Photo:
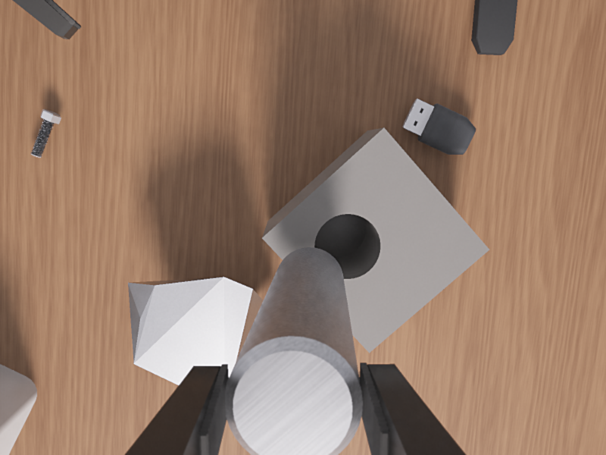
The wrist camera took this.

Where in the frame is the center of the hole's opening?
(347, 246)
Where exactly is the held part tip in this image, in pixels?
(309, 279)
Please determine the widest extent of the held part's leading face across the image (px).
57
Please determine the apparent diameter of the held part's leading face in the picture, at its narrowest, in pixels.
55
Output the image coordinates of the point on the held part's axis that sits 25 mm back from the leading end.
(307, 296)
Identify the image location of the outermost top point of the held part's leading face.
(309, 251)
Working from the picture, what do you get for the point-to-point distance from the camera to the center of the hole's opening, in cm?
21.5 cm
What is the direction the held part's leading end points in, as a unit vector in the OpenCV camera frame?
[0.04, -0.12, 0.99]
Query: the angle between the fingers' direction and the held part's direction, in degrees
4
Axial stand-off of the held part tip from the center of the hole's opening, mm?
Unclear from nearly end-on: about 0 to 22 mm. A side view would help.
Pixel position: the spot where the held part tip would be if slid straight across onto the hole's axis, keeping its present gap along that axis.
(350, 252)
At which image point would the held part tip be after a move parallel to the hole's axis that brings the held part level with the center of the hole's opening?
(308, 273)
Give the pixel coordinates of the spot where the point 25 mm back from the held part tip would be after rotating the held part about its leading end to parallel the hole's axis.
(311, 298)
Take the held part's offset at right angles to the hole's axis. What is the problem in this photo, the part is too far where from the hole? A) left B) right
A
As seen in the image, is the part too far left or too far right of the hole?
Too far left
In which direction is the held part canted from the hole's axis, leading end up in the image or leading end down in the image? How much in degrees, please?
2° down
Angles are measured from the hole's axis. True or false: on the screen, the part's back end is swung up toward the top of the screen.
True
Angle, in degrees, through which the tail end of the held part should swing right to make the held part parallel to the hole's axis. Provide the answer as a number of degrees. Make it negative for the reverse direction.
3
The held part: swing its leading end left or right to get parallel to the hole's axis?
left
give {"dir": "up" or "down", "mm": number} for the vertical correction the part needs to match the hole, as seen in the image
{"dir": "up", "mm": 10.5}
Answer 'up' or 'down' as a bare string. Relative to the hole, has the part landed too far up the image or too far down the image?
down
